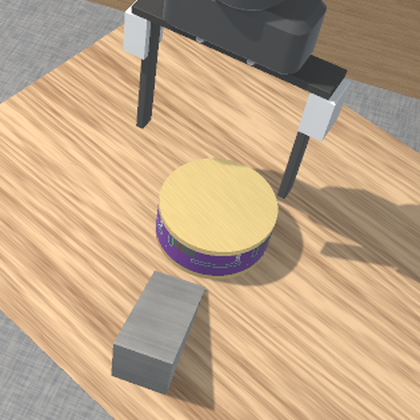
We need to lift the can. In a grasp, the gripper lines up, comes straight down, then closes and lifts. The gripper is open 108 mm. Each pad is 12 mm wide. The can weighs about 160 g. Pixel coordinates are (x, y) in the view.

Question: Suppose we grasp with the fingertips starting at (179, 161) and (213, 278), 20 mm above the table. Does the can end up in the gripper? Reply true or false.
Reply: true
